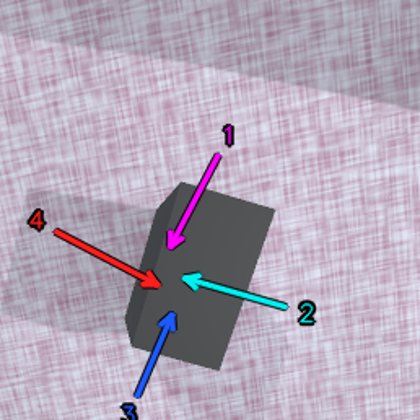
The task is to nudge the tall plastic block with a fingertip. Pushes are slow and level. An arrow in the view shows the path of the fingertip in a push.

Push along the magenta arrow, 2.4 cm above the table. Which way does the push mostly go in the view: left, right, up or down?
down

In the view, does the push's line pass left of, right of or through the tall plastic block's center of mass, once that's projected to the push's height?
Left of it

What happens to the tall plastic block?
It slides, and turns counterclockwise by about 15° (seen from above).
